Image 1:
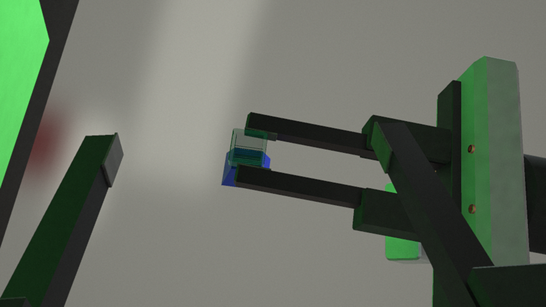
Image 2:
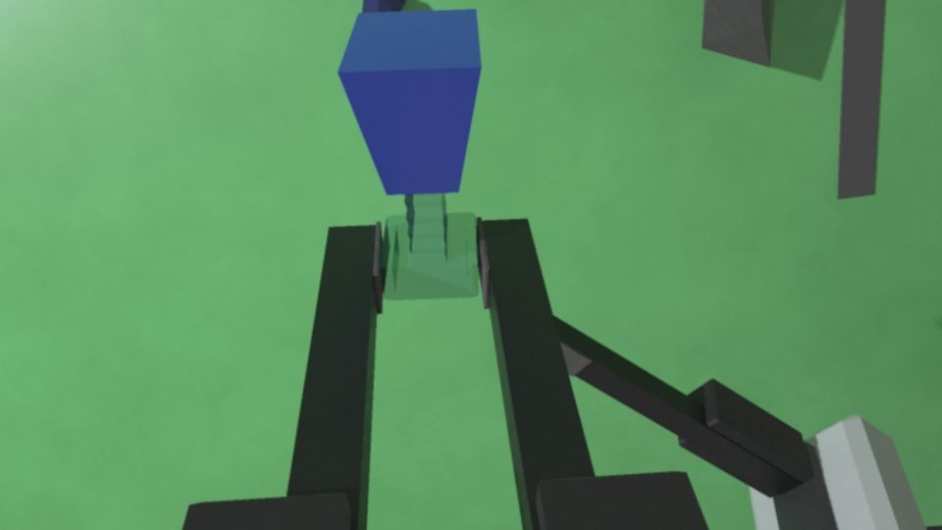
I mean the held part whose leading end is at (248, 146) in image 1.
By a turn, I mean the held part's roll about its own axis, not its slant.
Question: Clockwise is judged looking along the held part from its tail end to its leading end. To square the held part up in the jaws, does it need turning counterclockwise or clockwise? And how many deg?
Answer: 3.2° counterclockwise
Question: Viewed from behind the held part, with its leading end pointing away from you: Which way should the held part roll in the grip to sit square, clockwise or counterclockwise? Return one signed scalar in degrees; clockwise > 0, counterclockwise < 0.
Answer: -3.2
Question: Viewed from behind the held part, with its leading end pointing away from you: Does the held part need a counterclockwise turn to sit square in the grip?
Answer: Yes
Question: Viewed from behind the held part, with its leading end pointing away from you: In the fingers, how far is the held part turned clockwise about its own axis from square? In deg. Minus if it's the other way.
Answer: 3.2
